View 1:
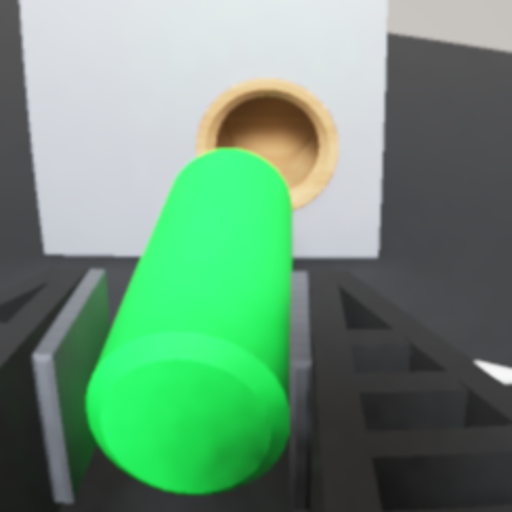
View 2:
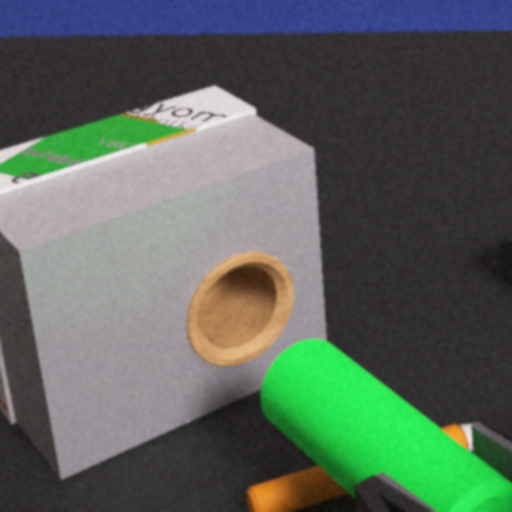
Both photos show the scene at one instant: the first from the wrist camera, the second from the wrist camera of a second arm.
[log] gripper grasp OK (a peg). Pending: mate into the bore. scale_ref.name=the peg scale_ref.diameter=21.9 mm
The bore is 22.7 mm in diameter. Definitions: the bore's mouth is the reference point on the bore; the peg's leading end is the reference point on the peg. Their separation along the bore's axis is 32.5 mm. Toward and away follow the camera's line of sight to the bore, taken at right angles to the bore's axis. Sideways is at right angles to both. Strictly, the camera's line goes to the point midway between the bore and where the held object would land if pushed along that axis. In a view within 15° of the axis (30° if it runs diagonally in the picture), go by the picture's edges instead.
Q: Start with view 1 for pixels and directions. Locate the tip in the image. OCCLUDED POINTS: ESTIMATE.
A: (230, 204)

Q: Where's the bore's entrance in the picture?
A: (267, 149)

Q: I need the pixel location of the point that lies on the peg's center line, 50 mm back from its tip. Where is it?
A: (199, 357)

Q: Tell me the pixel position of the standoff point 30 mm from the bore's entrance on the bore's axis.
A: (262, 201)

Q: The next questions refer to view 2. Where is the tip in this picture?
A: (296, 378)

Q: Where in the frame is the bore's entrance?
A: (243, 311)

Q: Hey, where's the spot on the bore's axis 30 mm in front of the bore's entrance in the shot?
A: (310, 366)

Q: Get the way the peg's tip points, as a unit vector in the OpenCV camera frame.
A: [-0.56, -0.30, 0.77]

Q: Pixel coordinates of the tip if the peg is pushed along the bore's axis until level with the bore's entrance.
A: (224, 317)

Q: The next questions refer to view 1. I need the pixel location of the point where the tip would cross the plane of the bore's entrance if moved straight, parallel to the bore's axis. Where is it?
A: (241, 147)

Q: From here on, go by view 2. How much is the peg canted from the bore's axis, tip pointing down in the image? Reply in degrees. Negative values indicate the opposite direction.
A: 0

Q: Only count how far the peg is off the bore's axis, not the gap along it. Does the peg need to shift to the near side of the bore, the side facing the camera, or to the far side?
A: far

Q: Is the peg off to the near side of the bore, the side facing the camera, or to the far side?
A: near

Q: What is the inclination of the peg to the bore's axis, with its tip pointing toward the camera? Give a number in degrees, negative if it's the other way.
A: -1

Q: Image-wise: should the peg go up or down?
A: Up

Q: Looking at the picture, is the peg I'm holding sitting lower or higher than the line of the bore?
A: lower
